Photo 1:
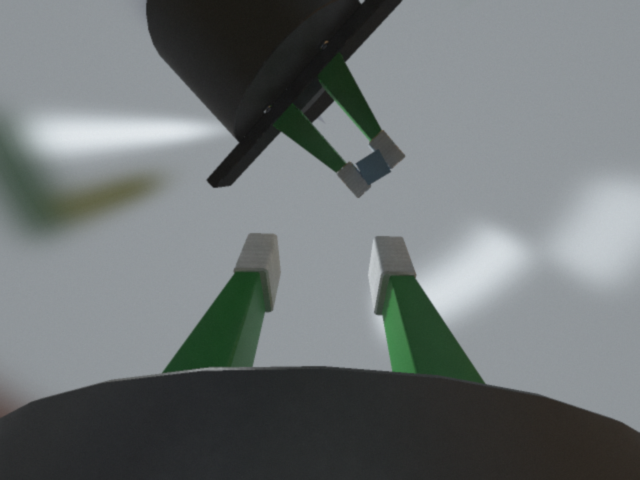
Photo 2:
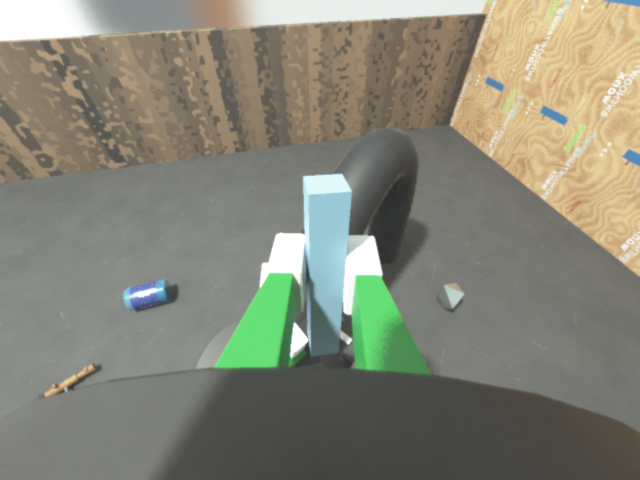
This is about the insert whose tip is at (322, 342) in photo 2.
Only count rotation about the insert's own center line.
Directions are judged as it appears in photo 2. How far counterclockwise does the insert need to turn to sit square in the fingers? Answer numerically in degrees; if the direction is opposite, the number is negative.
-11

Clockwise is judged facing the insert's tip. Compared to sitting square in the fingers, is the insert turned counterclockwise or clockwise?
clockwise

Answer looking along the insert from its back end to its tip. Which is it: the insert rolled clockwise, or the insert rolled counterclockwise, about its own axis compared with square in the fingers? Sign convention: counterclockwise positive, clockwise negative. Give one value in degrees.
11

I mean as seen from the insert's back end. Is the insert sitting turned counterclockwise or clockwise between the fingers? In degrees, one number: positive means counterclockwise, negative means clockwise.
11

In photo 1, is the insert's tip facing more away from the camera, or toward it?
toward
